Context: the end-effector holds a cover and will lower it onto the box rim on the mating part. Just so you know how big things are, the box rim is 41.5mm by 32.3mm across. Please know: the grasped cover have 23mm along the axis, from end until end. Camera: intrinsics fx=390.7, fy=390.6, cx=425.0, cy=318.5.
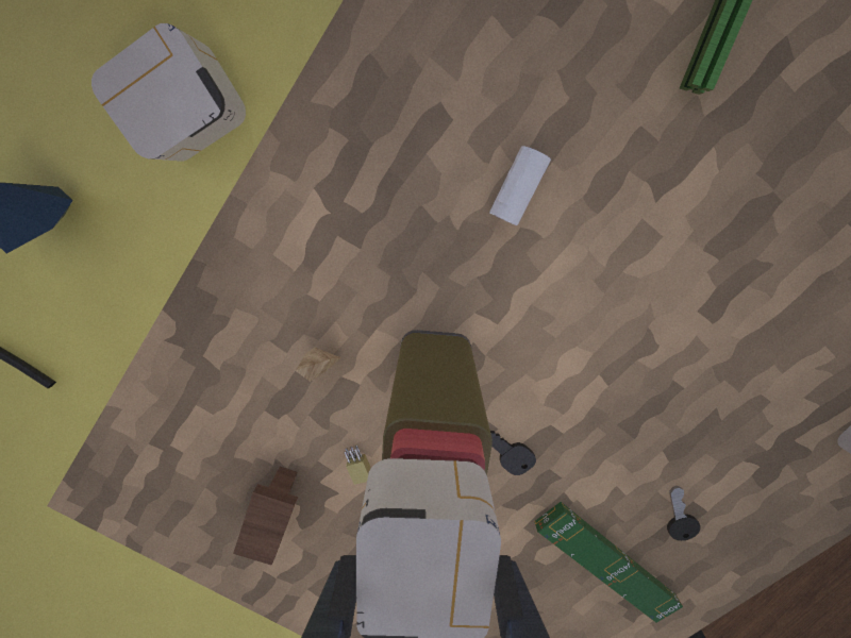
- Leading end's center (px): (425, 518)
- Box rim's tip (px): (433, 498)
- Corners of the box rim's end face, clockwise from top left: (391, 446), (487, 454), (472, 545), (385, 539)
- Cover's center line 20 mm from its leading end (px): (425, 576)
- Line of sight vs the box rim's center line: 44.3 deg
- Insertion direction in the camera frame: [0.02, -0.34, 0.94]
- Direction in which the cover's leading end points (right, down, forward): [-0.01, -0.32, 0.95]

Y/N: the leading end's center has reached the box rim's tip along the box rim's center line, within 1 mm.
No
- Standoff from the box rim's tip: 9.7 mm
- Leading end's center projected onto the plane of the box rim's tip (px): (425, 496)

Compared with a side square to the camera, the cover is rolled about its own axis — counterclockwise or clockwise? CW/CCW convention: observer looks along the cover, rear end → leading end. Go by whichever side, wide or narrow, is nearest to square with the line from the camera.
Clockwise

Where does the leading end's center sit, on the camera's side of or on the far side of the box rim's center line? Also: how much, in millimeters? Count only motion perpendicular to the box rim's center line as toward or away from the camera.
Camera's side, 0.9 mm

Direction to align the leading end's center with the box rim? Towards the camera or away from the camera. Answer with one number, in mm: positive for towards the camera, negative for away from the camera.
-0.9

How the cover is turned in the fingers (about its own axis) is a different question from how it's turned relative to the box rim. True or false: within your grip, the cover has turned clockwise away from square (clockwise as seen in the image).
True

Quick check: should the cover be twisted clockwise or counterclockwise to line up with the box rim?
clockwise

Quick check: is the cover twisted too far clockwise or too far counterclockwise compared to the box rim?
counterclockwise

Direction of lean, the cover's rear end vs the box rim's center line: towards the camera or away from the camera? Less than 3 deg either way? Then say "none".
none
